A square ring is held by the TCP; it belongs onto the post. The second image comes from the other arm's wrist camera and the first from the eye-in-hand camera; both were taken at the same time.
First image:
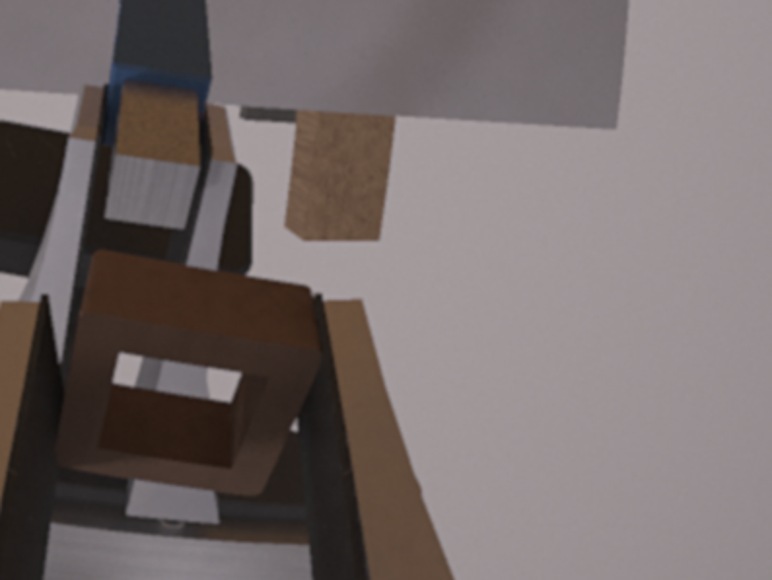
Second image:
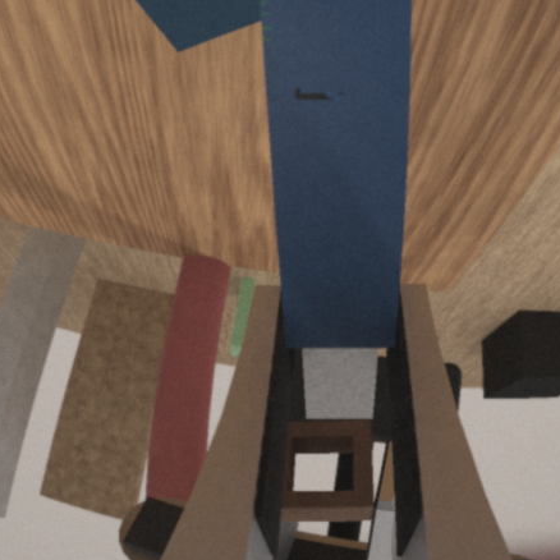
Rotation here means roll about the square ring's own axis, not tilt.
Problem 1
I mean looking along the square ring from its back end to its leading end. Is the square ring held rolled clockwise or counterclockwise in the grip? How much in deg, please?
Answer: Clockwise, 11.7°

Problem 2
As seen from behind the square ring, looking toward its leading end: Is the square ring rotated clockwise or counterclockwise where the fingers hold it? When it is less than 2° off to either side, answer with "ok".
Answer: Clockwise

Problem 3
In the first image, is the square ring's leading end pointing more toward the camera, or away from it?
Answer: Away

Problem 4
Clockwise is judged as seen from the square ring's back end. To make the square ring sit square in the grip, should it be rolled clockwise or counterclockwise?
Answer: Counterclockwise
